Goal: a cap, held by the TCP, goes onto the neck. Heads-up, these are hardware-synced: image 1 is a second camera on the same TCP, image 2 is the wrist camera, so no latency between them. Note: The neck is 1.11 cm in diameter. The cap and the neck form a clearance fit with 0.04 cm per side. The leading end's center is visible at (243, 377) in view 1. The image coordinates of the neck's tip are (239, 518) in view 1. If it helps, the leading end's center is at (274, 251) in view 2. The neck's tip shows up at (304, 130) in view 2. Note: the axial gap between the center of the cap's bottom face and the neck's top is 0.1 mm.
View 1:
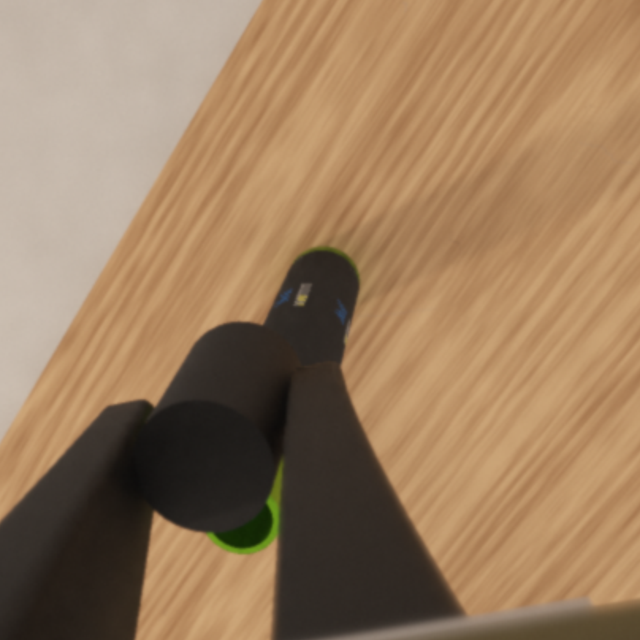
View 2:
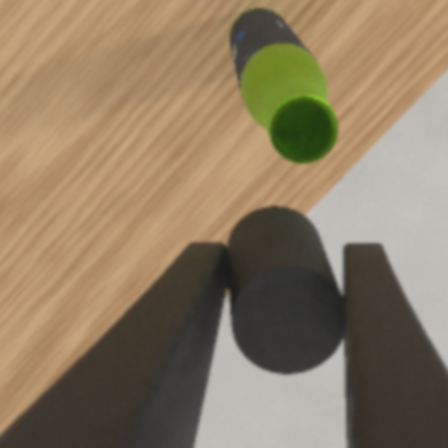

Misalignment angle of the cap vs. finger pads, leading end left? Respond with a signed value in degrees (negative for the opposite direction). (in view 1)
-7
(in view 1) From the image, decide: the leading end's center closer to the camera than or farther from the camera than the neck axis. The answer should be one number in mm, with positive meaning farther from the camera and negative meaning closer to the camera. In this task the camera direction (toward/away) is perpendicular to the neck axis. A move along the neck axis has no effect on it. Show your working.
View 1: leading end at (243, 377), neck at (239, 518)
View 2: leading end at (274, 251), neck at (304, 130)
Let g be the gap along the axis, d the offset away from view 1's camera, and s the offset to the right in view 1
s ≈ -6.4 mm
In view 1 it looks -17.2 mm out along the axis: 0.48 g + 0.88 d + 0.04 s = -17.2
In view 2 it looks 15.5 mm out along the axis: 0.24 g - 0.53 d - 0.82 s = 15.5
Solving: g = 0.1 mm, d = -19.3 mm
=> -19.3
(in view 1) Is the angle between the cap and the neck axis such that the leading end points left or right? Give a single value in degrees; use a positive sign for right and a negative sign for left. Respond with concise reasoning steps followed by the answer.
Leading end at (243, 377)
20 mm back along its center line: (216, 438)
If it were straight, that would be at (216, 438)
The difference has a component of 0.0 px left
At about 8.74 px/mm, that's 0.0 / 8.74 = 0.0 mm
Its tail end leans asin(0.0 / 20) = 0° that way
=> 0
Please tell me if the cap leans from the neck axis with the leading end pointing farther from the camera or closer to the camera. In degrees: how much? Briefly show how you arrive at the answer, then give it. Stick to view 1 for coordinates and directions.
If it were straight, the cap would be seen about 22° from end-on
It's seen about 22° from end-on
Its tail end leans 22 - 22 = 0°
=> 0 deg
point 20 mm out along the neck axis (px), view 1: (213, 594)
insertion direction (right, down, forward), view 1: [0.19, -0.31, 0.93]
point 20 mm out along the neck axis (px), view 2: (319, 161)
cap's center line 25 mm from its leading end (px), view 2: (287, 312)
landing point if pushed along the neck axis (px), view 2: (274, 251)
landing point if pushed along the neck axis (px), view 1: (243, 377)
